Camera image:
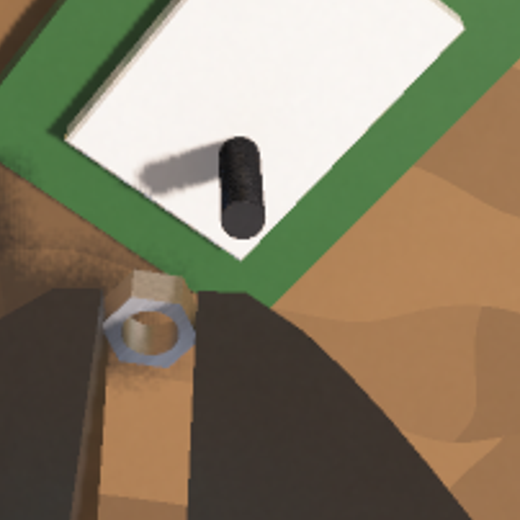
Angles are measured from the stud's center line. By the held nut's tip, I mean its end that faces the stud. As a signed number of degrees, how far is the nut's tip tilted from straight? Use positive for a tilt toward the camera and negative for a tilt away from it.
+6°
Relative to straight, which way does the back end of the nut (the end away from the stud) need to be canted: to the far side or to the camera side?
Camera side
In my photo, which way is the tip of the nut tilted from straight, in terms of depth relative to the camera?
Toward the camera
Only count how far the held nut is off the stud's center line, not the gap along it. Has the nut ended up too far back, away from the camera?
No
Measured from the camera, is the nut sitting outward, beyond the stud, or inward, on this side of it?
Inward
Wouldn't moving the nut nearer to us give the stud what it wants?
No
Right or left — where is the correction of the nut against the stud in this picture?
Right
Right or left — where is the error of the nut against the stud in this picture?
Left
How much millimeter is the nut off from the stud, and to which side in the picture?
11 mm to the left
